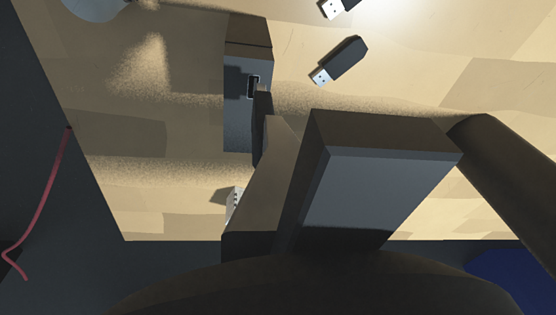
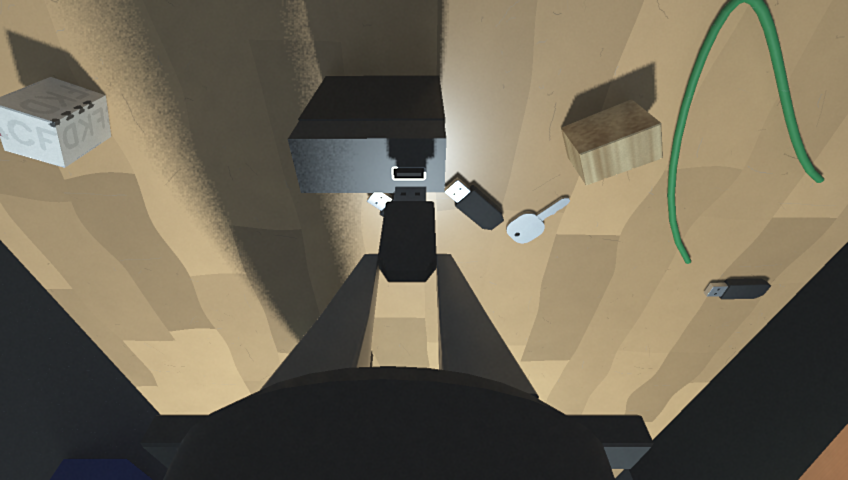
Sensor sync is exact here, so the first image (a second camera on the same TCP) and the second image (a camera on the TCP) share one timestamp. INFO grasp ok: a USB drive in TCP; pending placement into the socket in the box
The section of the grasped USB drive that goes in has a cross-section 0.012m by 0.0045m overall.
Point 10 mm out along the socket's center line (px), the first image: [253, 97]
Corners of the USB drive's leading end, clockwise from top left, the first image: [256, 82], [265, 83], [262, 105], [253, 105]
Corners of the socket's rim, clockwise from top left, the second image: [392, 167], [424, 167], [424, 178], [393, 179]
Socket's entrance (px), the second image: [408, 173]
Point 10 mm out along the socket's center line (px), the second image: [408, 186]
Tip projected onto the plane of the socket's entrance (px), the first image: [258, 86]
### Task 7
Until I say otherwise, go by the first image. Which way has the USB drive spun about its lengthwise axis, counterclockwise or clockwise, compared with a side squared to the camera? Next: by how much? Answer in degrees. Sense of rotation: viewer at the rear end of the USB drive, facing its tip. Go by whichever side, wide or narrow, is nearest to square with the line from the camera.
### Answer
Clockwise, 10 deg
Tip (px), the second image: [411, 190]
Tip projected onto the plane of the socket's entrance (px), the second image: [411, 179]
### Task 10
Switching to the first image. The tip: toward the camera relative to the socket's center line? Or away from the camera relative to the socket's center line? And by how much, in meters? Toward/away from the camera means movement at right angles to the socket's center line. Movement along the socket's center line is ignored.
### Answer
0.000 m
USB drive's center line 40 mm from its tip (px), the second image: [407, 261]
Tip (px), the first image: [259, 94]
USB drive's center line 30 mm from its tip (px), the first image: [262, 132]
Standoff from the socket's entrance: 0.009 m
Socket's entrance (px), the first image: [253, 87]
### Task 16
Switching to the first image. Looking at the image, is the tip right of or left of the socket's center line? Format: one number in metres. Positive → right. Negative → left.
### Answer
+0.003
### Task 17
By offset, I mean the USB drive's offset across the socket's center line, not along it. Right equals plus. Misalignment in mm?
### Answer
3 mm
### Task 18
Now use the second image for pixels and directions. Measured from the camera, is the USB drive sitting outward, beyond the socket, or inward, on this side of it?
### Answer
Outward
